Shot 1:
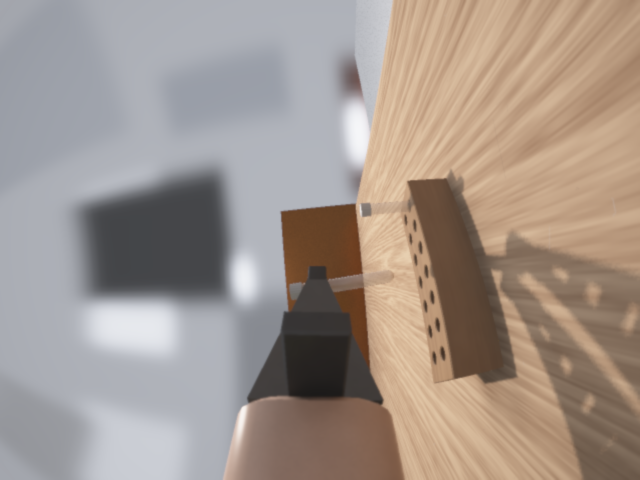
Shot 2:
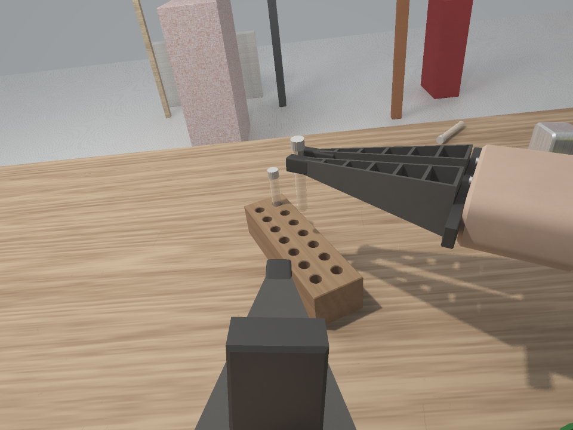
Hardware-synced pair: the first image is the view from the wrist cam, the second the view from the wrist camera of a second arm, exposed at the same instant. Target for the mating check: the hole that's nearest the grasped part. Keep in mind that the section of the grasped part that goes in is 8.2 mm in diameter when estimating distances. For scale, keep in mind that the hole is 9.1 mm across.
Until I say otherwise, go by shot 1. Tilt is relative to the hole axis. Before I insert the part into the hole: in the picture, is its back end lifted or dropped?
Dropped
